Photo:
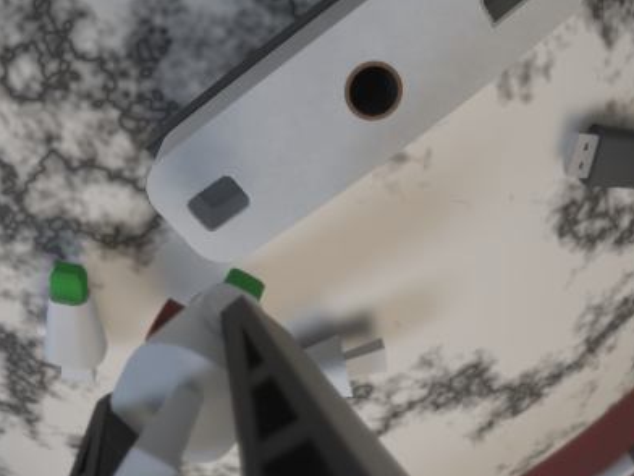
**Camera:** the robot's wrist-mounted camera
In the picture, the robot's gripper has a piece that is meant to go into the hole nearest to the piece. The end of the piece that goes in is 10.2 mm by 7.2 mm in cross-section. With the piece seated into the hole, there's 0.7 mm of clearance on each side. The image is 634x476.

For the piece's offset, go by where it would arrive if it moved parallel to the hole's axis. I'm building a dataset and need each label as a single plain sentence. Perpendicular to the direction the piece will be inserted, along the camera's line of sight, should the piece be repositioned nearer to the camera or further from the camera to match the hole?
It should be repositioned nearer to the camera.
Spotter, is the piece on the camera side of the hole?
No
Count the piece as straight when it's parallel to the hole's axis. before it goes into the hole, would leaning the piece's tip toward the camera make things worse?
no
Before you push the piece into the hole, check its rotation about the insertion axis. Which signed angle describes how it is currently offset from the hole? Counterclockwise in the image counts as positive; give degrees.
+28°
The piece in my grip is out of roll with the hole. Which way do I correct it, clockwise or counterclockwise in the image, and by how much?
Clockwise, by 28°.
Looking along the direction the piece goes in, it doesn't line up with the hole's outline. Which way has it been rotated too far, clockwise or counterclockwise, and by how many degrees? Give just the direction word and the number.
counterclockwise 28
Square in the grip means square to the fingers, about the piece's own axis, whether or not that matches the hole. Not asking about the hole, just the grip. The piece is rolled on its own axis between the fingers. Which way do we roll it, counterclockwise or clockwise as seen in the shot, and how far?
Clockwise, 21°
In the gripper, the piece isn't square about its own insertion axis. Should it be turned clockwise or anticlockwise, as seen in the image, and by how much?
clockwise, 21°
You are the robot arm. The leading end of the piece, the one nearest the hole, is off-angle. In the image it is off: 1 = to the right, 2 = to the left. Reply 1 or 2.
1
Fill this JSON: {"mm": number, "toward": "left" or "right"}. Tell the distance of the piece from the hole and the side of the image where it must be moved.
{"mm": 5.2, "toward": "left"}
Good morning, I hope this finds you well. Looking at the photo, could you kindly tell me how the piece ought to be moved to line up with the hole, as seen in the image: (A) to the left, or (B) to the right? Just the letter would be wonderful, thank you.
A
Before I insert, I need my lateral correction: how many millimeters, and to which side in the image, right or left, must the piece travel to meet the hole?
5.2 mm, left
